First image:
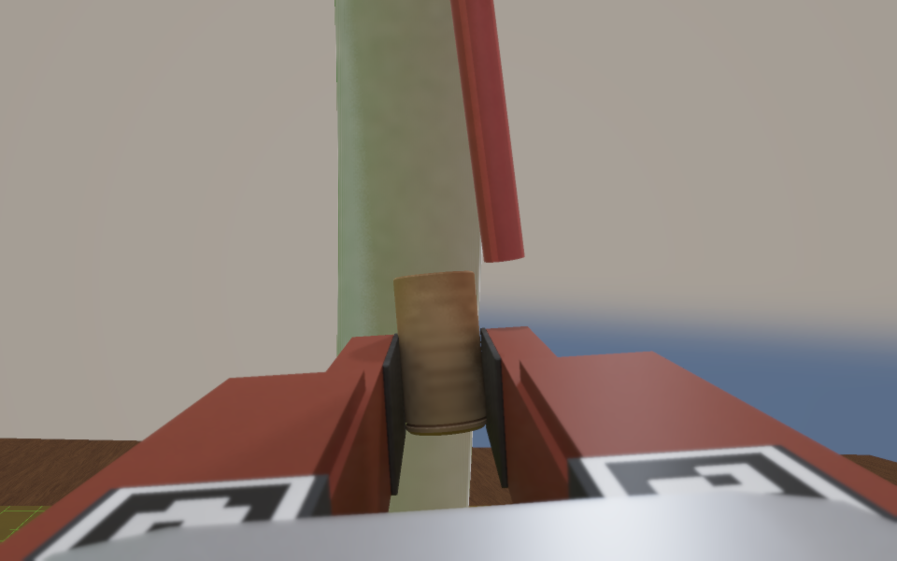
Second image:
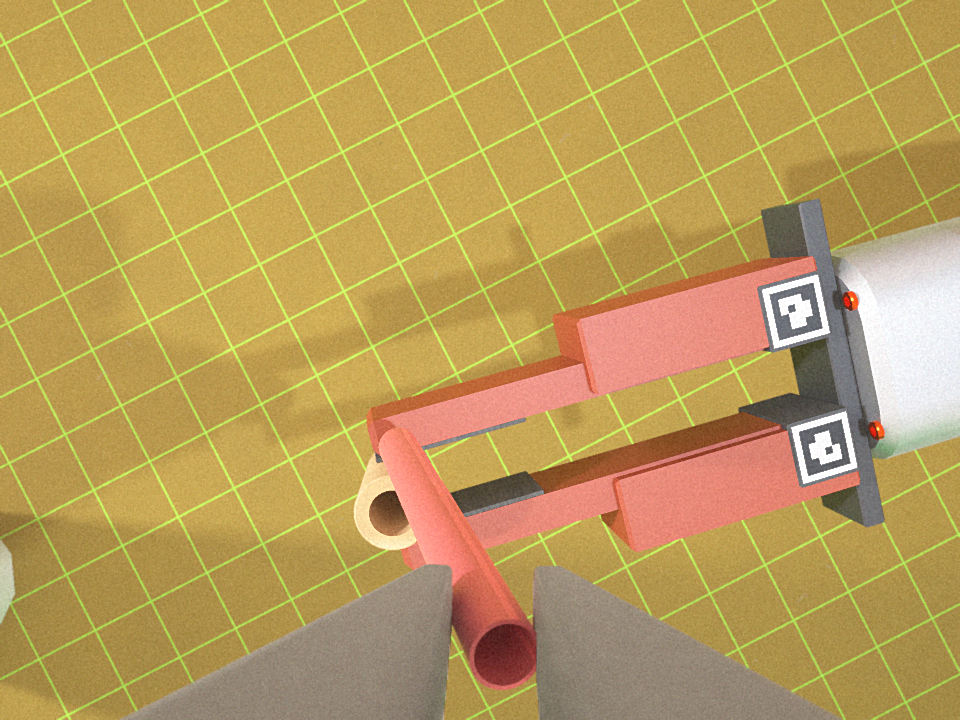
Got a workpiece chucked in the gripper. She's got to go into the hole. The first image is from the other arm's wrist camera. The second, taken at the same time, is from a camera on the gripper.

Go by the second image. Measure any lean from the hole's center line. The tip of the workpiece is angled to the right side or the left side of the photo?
It is angled to the left side.
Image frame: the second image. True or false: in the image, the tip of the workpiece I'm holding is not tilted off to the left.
False
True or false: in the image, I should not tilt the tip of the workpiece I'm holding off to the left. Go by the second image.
True
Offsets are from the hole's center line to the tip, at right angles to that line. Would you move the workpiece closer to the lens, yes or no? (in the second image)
No
